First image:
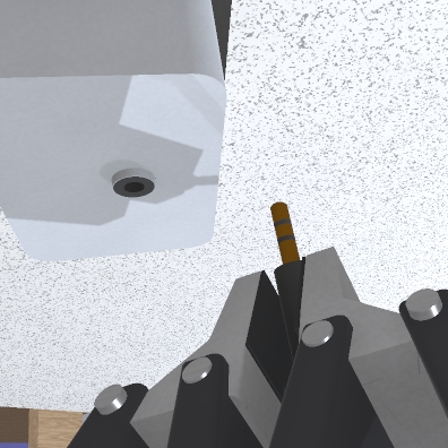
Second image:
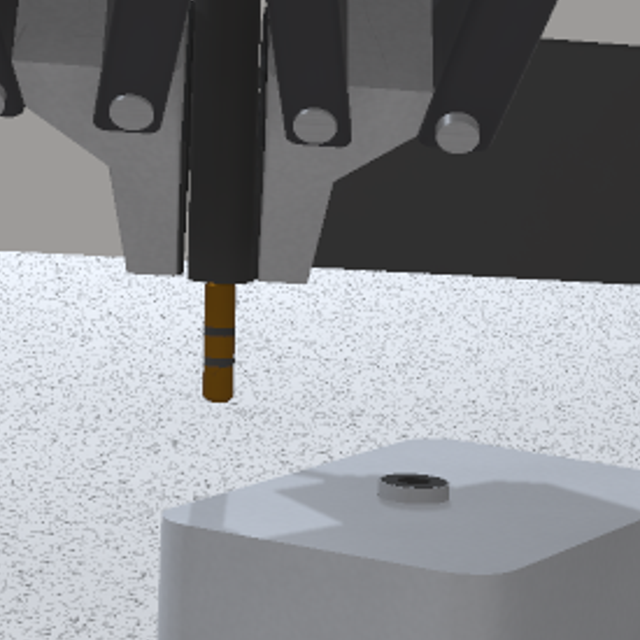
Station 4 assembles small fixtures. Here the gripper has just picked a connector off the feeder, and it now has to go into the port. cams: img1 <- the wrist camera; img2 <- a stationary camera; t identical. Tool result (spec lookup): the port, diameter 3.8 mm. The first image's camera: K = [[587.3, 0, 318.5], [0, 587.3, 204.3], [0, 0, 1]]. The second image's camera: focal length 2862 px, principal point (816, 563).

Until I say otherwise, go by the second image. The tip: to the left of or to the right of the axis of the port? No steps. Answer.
left
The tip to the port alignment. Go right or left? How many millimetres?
right, 22 mm
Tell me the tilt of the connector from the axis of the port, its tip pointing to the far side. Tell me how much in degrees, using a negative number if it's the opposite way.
-2
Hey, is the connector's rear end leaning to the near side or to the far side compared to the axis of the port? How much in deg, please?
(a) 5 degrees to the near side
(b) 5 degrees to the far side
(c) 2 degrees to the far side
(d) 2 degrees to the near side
c
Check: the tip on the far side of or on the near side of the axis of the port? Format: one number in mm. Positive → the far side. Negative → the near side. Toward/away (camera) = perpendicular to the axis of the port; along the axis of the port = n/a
16
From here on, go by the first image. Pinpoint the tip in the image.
(278, 204)
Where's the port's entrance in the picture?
(134, 187)
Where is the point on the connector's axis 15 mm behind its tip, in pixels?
(293, 273)
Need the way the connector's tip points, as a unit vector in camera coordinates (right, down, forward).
[-0.23, -0.87, 0.43]
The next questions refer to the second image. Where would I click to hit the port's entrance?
(414, 481)
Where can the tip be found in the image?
(217, 401)
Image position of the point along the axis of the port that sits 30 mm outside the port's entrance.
(430, 213)
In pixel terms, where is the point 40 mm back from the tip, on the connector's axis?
(226, 50)
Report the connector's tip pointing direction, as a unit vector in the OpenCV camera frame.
[-0.06, 0.98, 0.20]
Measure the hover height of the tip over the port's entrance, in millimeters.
5 mm
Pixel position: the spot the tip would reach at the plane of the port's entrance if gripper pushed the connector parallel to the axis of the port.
(216, 441)
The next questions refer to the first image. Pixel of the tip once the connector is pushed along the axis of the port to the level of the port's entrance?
(274, 184)
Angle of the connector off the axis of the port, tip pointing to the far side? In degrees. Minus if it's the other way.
-1
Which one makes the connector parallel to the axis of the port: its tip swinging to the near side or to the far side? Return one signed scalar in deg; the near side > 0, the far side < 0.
-1
